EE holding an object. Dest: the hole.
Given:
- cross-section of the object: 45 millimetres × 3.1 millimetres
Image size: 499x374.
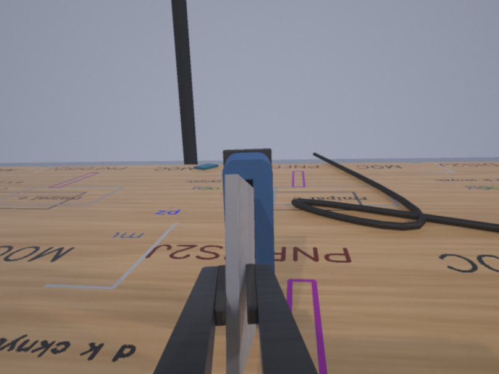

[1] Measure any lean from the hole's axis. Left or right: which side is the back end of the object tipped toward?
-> Left
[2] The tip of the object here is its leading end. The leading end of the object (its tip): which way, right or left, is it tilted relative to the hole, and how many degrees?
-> Right, 7°
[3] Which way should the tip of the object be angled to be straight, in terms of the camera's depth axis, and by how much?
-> Toward the camera, 20°
